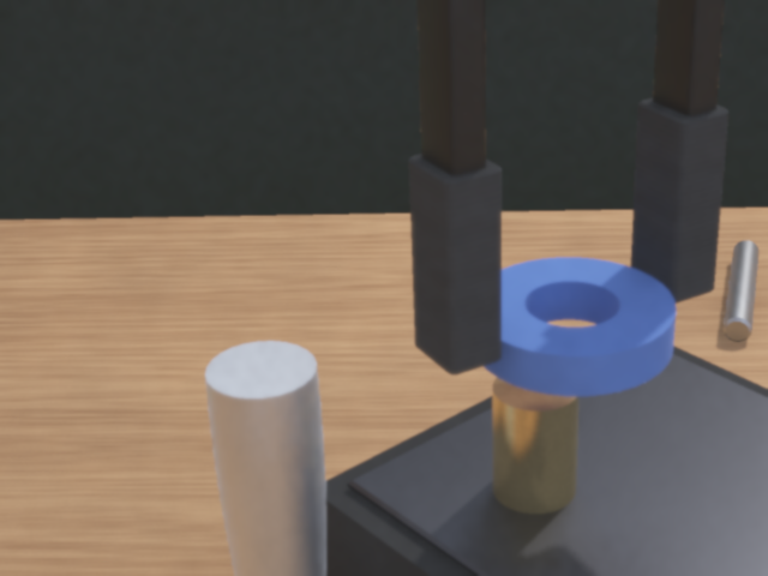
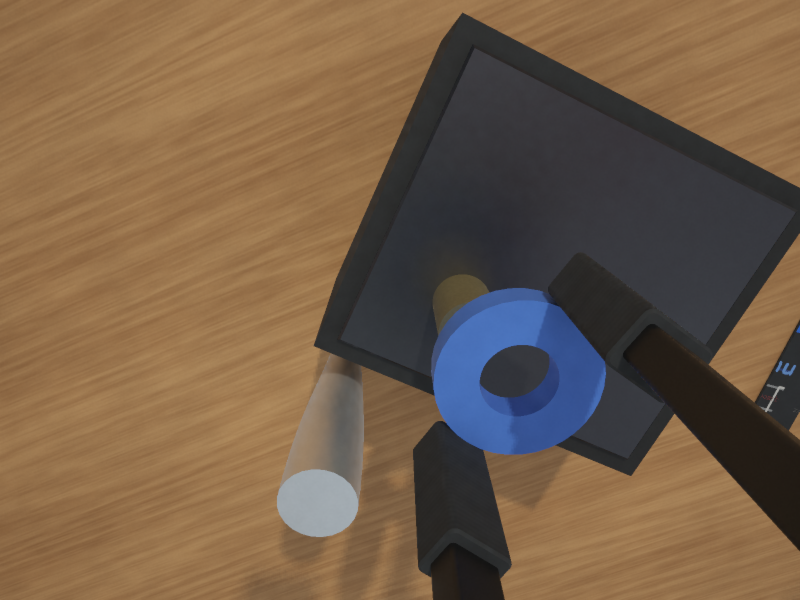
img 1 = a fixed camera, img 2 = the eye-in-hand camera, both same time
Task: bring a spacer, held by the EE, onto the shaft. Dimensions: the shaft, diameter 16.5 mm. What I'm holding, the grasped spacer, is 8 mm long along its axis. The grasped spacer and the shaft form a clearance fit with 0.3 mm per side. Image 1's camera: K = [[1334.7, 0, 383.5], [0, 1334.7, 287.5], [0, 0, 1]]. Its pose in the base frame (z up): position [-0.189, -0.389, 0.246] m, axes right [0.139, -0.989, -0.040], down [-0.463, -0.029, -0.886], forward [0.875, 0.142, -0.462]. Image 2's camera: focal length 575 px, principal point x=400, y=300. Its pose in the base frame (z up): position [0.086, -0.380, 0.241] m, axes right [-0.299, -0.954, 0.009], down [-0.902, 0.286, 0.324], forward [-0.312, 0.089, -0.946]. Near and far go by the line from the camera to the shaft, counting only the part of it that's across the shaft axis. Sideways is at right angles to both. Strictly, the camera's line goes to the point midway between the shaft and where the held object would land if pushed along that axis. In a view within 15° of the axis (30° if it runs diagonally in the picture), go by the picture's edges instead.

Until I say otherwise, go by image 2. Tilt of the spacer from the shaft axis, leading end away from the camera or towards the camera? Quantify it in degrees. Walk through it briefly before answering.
If it were straight, the spacer would be seen about 28° from end-on
It's seen about 28° from end-on
Its rear end leans 28 - 28 = 0°
Answer: 0 deg
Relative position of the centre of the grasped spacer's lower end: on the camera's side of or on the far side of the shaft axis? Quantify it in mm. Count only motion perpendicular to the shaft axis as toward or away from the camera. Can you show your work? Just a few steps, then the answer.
Image 2: leading end at x=511, y=364, shaft at x=472, y=333
Image 1: leading end at x=571, y=342, shaft at x=535, y=387
Let g be the gap along the axis, d the offset away from image 2's camera, and s the offset to the right in image 2
s ≈ 6.1 mm
In image 2 it looks 9.4 mm out along the axis: 0.4 g + 0.92 d - 0.05 s = 9.4
In image 1 it looks 8.3 mm out along the axis: 0.85 g - 0.53 d + 0.03 s = 8.3
Solving: g = 12.7 mm, d = 5.0 mm
Answer: Far side, 5.0 mm
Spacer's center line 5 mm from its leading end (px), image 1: x=571, y=319
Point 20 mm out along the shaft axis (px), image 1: x=536, y=294
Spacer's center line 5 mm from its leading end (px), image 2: x=516, y=374
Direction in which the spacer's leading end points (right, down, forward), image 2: [-0.01, -0.33, 0.94]
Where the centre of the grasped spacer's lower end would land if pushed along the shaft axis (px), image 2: x=501, y=342
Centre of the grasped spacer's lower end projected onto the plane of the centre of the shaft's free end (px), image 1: x=569, y=401
